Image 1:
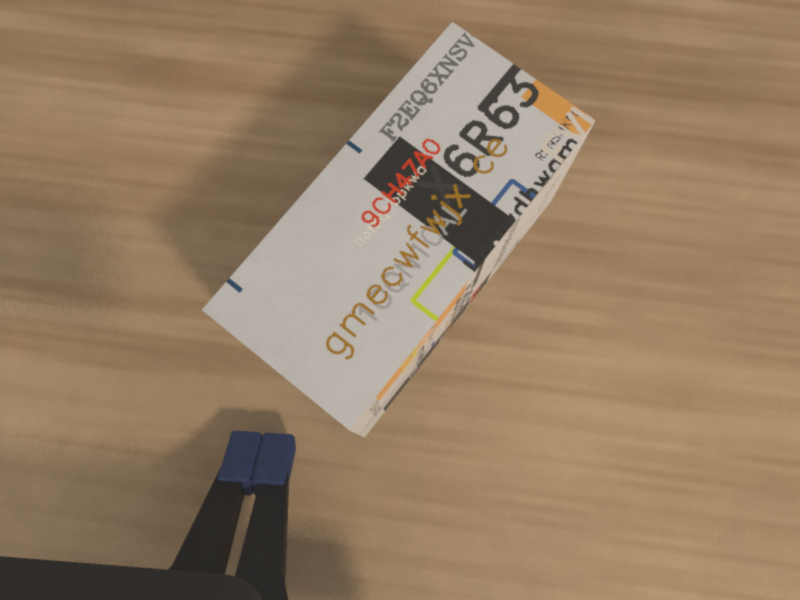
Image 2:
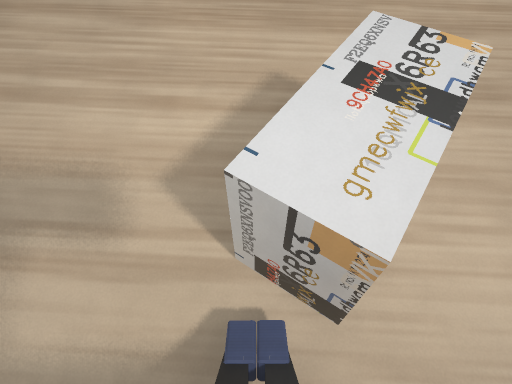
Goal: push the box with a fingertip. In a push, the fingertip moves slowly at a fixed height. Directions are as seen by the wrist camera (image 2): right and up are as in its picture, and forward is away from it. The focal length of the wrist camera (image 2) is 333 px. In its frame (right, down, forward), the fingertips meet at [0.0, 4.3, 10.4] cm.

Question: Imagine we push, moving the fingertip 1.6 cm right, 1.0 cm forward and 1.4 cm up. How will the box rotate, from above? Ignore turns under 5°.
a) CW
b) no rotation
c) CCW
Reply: b

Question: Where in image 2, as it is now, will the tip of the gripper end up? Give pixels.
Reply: [302, 276]

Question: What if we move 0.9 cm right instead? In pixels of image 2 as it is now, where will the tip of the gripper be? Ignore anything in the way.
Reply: [286, 328]

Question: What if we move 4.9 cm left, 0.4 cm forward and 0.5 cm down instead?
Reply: [105, 339]
